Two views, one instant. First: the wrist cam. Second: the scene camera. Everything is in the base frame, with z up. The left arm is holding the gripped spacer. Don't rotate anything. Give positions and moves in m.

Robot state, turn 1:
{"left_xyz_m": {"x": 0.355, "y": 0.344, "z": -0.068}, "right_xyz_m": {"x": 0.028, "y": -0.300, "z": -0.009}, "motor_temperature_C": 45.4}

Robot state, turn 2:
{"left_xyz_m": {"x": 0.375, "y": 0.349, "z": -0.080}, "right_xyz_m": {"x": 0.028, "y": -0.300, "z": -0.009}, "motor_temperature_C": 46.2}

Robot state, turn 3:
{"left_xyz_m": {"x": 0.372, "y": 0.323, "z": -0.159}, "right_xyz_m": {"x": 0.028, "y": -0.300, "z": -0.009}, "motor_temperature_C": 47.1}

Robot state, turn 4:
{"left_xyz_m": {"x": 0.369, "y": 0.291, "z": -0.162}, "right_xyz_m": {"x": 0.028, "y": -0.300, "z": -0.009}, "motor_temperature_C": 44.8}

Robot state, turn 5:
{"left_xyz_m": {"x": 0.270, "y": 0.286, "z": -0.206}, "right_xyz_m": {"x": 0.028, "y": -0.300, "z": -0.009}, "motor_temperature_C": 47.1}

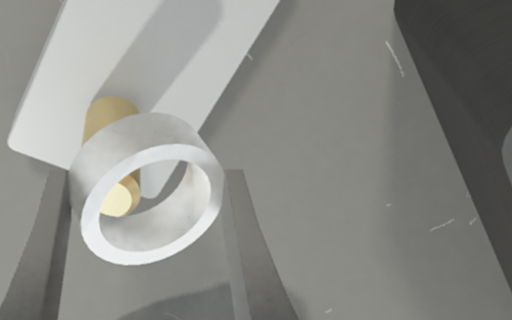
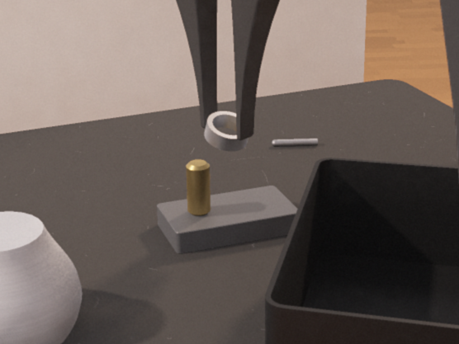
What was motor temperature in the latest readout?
47.1 C
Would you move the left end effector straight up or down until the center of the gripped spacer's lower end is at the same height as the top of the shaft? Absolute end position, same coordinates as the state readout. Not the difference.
{"x": 0.270, "y": 0.286, "z": -0.219}
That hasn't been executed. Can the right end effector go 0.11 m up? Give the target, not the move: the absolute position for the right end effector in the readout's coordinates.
{"x": 0.028, "y": -0.300, "z": 0.101}
